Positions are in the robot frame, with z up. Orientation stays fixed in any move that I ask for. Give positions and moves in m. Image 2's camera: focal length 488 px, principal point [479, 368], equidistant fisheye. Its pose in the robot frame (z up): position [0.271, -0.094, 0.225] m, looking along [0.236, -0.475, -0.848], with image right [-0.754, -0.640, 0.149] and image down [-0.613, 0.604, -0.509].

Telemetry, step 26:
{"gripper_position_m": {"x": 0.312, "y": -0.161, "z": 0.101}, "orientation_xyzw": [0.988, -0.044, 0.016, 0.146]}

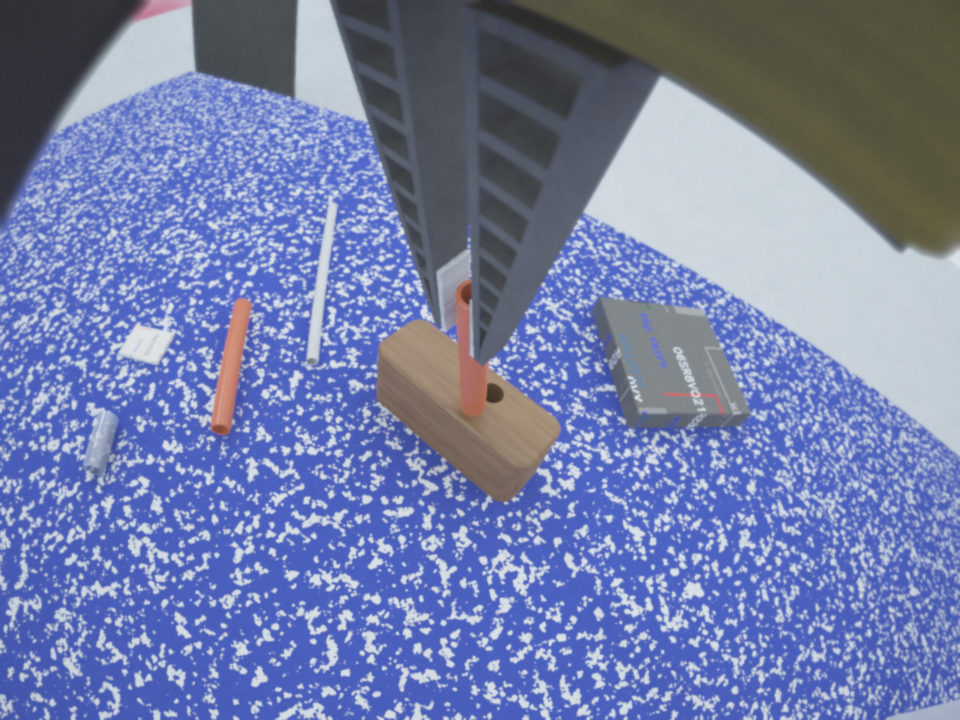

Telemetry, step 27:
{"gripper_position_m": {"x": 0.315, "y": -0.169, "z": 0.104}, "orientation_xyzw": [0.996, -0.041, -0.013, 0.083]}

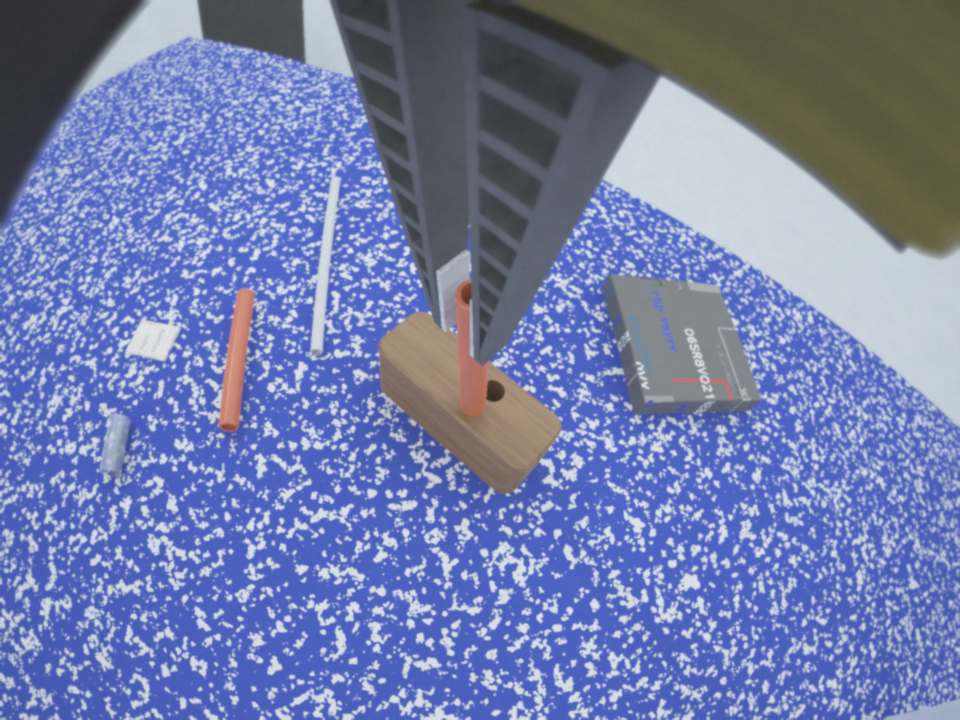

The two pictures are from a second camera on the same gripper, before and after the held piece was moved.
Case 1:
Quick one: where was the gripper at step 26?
{"x": 0.312, "y": -0.161, "z": 0.101}
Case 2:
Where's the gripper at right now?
{"x": 0.315, "y": -0.169, "z": 0.104}
